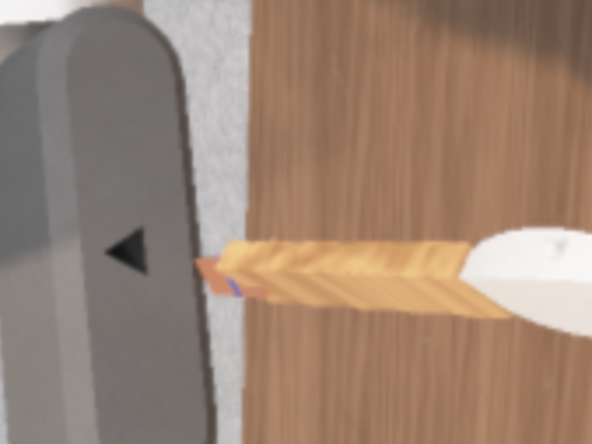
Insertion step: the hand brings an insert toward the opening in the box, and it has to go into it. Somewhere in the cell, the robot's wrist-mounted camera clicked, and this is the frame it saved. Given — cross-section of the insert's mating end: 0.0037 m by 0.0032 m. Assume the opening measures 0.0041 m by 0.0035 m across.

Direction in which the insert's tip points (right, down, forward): [-0.54, 0.01, 0.84]
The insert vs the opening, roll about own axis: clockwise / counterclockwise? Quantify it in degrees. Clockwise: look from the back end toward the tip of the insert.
Clockwise, 32 degrees
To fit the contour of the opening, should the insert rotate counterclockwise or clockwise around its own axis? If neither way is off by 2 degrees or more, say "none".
Counterclockwise
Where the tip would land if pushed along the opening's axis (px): x=210, y=270
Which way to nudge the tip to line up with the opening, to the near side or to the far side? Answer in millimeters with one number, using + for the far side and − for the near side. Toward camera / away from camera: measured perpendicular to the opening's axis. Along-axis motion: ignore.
-6.3
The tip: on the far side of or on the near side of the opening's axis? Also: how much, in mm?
Far side, 6.3 mm
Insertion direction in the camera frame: [-0.54, 0.15, 0.83]
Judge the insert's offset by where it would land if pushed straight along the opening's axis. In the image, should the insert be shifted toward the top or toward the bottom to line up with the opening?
Toward the top
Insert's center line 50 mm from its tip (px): x=577, y=284
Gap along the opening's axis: 0.4 mm
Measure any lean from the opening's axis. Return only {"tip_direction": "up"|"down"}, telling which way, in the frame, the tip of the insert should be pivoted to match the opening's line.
{"tip_direction": "down"}
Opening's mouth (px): x=132, y=251
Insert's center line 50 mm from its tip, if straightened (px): x=570, y=168
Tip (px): x=212, y=270
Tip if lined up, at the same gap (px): x=134, y=250
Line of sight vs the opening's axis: 23 degrees
